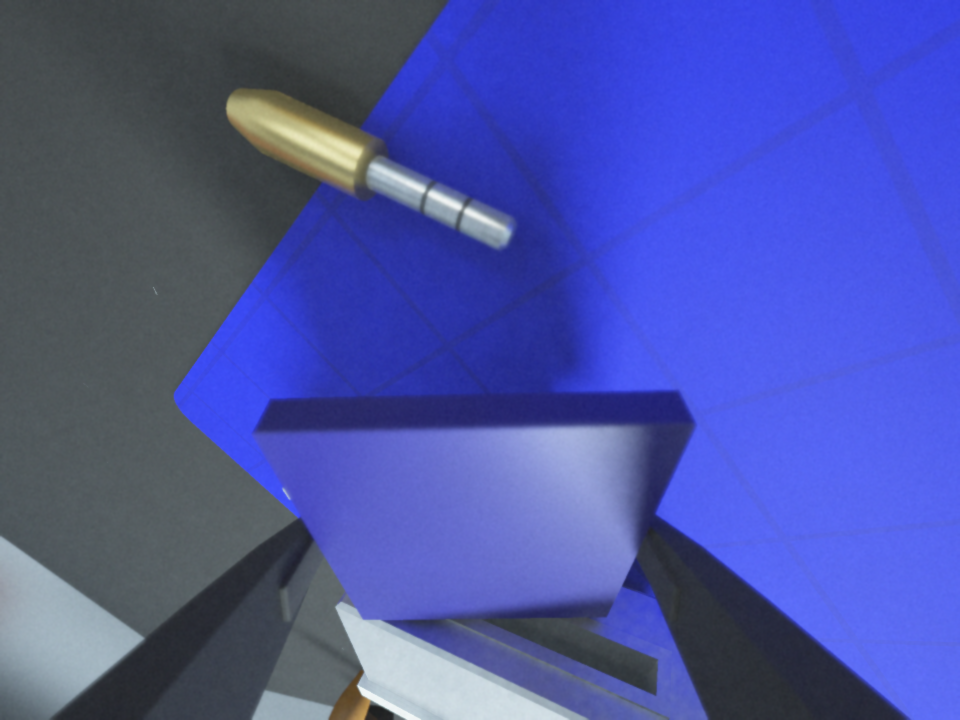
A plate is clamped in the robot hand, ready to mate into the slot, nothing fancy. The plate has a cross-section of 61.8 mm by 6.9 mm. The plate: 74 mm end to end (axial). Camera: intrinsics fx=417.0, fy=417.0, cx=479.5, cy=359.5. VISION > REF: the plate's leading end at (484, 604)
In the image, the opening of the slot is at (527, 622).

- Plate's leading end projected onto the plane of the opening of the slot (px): (484, 606)
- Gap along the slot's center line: 1.3 mm
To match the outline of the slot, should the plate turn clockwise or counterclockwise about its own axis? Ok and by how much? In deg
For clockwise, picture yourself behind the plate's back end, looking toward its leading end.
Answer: 22° clockwise
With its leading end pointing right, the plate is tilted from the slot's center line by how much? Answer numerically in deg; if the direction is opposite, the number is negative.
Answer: +1
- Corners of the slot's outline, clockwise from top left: (425, 563), (658, 659), (656, 696), (412, 589)
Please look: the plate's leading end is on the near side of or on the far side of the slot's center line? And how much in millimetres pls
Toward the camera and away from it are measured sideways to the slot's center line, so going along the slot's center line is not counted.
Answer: 2.2 mm to the far side
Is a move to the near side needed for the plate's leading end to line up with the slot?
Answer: Yes
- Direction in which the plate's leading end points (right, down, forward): [0.03, 0.76, 0.65]
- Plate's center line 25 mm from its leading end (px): (481, 561)
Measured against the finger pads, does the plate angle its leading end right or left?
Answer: Right
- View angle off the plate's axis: 19°
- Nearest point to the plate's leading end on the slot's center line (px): (528, 619)
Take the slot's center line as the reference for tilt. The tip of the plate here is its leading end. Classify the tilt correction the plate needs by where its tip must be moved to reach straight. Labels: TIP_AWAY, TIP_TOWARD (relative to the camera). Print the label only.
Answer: TIP_TOWARD
